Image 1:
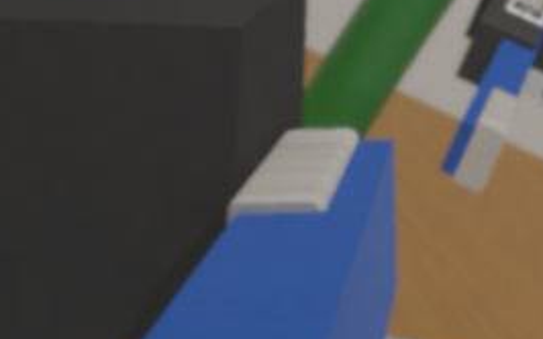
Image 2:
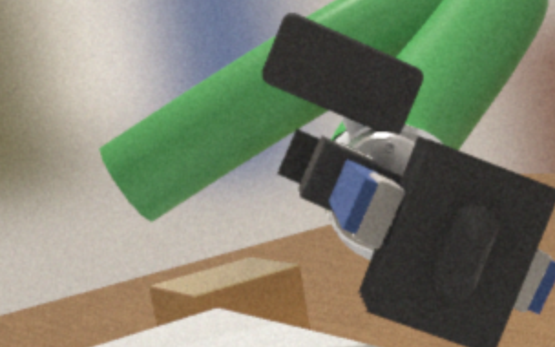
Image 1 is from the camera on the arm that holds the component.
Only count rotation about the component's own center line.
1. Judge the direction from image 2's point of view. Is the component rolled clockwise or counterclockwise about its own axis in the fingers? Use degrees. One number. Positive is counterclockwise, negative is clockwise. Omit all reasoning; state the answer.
+4
